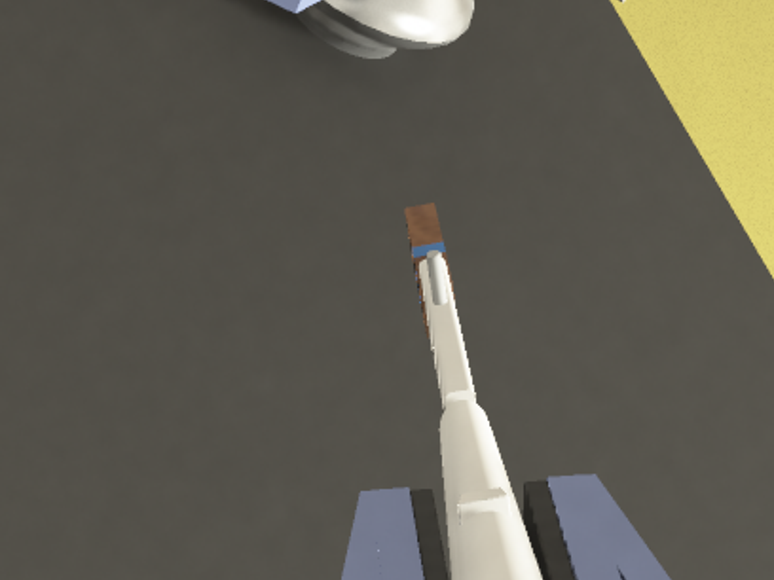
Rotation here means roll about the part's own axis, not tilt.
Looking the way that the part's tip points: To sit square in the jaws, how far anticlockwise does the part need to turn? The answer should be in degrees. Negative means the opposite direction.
-7.1
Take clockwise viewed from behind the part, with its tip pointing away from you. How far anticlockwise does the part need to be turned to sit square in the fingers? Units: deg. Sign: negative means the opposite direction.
-7.1
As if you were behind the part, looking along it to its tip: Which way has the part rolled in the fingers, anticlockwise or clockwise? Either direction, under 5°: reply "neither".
Anticlockwise
